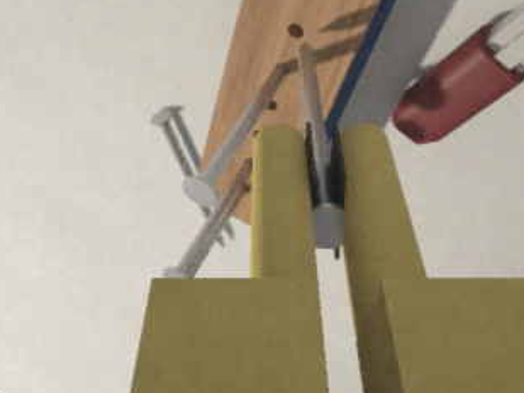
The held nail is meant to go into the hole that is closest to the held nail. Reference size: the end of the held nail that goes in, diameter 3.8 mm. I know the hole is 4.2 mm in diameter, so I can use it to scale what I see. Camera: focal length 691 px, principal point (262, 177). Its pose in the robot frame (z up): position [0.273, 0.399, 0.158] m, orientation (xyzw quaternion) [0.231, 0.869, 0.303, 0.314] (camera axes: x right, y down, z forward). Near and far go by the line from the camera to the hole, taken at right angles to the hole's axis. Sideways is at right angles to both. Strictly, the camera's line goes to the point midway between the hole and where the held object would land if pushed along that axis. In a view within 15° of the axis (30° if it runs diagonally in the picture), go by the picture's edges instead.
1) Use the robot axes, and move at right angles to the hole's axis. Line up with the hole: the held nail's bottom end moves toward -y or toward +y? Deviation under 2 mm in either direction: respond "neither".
-y
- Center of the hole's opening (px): (295, 31)
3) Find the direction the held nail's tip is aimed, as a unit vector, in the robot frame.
[0.44, -0.09, -0.89]
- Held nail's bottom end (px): (304, 42)
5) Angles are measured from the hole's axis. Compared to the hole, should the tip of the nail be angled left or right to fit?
Right.
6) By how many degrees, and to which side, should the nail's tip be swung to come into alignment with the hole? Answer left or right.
15 degrees, right
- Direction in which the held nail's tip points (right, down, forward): [0.00, -0.57, 0.82]
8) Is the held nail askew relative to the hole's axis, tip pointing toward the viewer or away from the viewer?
Away
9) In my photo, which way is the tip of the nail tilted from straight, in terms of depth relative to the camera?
Away from the camera
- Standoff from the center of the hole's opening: 0.31 cm
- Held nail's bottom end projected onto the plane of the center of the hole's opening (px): (309, 35)
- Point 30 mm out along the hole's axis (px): (242, 106)
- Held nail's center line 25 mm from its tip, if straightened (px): (261, 106)
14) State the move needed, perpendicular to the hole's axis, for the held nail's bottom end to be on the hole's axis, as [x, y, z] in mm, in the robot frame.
[2.5, -2.5, 0.0]
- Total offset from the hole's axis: 0.36 cm
